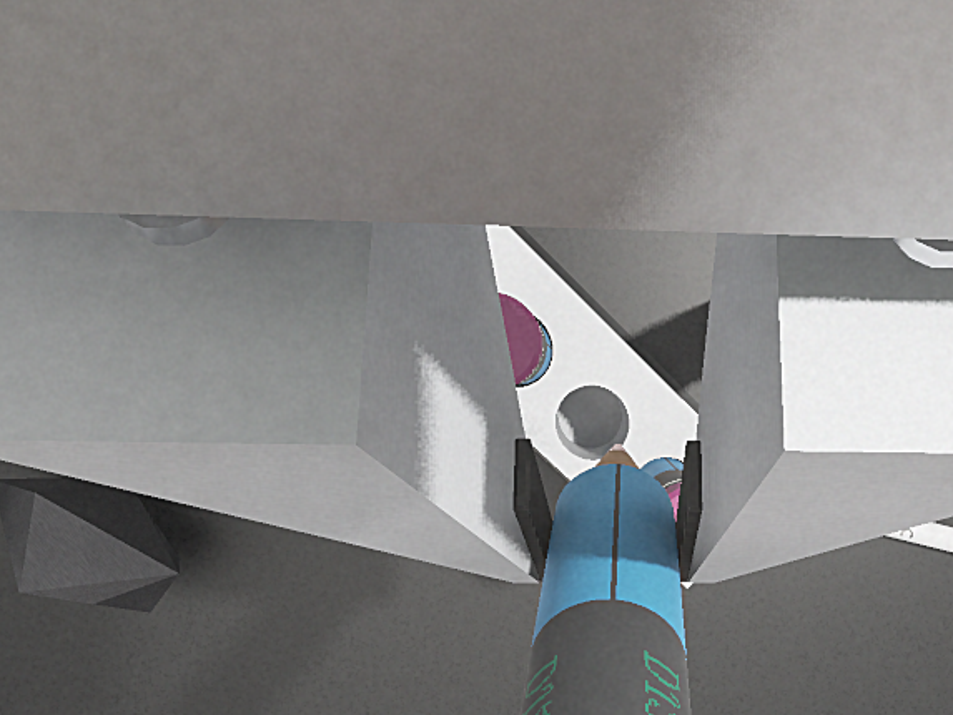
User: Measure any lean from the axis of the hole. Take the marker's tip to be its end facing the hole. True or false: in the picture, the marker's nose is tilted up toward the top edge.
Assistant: True
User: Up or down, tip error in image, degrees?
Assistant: Up 17°
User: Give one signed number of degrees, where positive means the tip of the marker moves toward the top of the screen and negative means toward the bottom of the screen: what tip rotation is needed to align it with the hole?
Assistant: -17
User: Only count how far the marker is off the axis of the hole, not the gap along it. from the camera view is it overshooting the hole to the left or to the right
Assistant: to the right
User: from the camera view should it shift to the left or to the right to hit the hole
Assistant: to the left
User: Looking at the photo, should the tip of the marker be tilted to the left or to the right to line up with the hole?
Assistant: To the left.
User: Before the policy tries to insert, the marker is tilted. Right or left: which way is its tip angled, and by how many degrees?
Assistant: Right, 4 degrees
